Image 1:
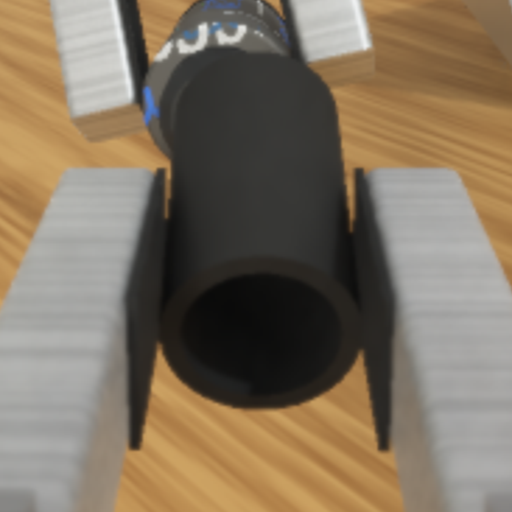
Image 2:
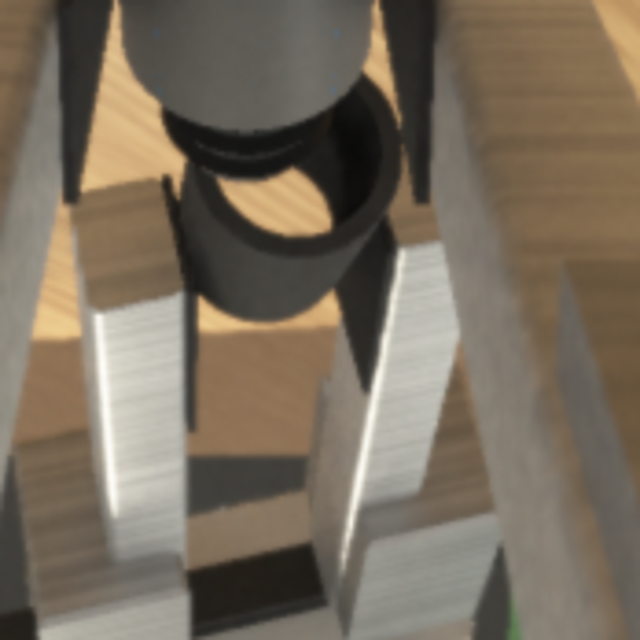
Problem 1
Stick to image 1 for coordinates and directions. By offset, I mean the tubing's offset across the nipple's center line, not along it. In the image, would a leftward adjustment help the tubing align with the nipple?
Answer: Yes

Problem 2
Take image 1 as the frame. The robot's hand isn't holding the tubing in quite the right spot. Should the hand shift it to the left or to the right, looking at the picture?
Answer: It should shift it to the left.

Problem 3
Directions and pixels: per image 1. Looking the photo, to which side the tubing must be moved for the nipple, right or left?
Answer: Left

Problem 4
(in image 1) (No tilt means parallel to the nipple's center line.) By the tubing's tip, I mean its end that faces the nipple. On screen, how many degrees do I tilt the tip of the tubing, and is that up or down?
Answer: 23°, down

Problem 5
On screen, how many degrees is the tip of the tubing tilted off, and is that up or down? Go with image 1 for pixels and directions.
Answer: 23°, up
